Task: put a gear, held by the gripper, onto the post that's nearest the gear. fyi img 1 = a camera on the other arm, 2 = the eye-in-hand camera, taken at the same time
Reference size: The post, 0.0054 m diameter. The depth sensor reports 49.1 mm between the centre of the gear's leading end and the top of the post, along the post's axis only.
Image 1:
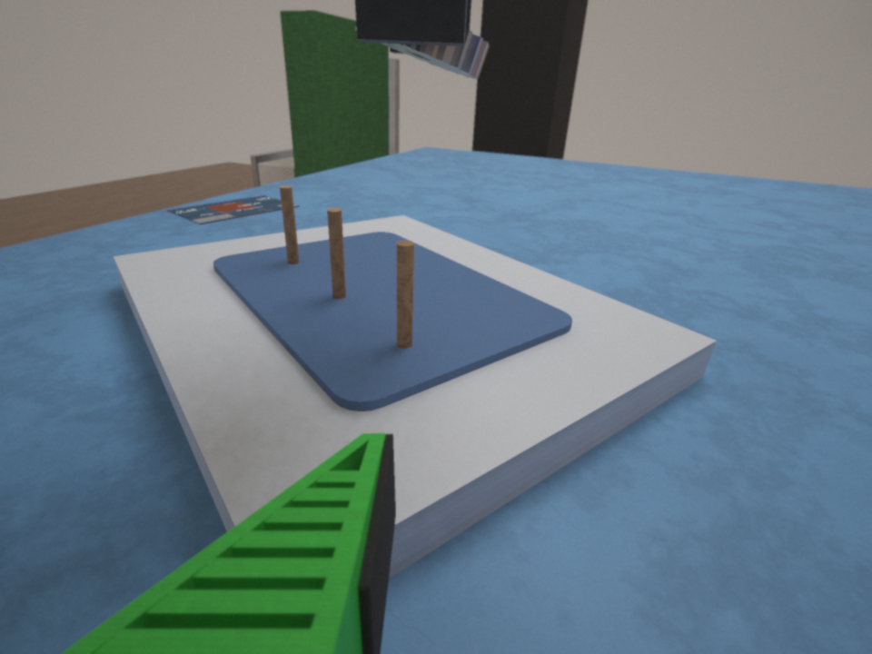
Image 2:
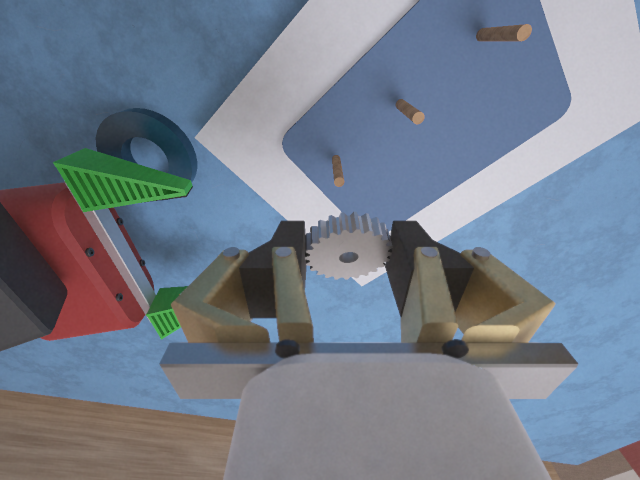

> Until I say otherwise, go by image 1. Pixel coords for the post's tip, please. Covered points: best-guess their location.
(405, 243)
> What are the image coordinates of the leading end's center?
(417, 55)
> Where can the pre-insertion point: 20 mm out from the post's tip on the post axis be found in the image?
(406, 174)
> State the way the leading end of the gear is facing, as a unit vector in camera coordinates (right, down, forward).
[-0.33, 0.85, 0.41]
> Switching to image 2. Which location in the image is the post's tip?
(339, 182)
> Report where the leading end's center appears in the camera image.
(346, 240)
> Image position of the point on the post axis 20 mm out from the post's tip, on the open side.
(341, 199)
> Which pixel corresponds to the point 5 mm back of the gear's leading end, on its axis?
(347, 251)
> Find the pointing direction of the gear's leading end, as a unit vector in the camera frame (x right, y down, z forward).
[-0.04, -0.79, 0.61]
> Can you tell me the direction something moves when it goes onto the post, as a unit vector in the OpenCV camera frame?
[0.00, -0.58, 0.81]
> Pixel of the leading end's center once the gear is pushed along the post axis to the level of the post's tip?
(339, 186)
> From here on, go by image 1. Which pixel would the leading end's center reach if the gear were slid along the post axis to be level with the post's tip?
(414, 243)
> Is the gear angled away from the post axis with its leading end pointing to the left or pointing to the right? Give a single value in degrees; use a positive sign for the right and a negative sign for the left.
-17
